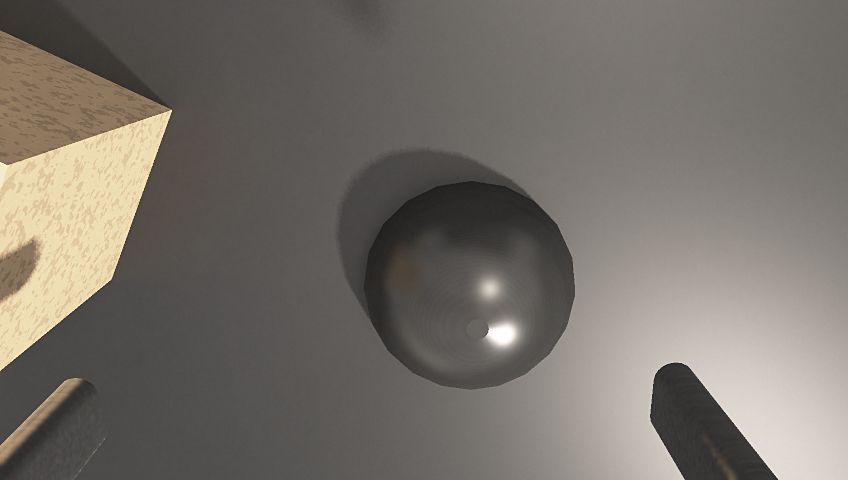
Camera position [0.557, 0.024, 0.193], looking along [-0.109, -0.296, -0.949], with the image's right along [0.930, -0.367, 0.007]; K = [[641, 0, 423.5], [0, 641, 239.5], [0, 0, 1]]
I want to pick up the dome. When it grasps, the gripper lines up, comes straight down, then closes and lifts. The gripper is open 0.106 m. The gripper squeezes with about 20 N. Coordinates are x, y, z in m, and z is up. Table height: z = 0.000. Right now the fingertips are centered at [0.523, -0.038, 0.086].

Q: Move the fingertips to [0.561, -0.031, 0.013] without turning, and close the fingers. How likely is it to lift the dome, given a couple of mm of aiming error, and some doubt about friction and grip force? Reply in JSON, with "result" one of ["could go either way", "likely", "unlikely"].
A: {"result": "unlikely"}

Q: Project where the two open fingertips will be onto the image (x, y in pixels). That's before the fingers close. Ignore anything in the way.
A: [321, 210] and [685, 201]

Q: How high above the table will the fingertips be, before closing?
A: 0.013 m

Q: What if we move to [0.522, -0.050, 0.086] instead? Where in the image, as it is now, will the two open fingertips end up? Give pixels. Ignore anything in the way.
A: [125, 463] and [658, 449]

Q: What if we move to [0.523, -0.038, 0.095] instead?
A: [78, 442] and [669, 426]

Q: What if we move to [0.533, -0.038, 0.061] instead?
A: [189, 337] and [654, 325]
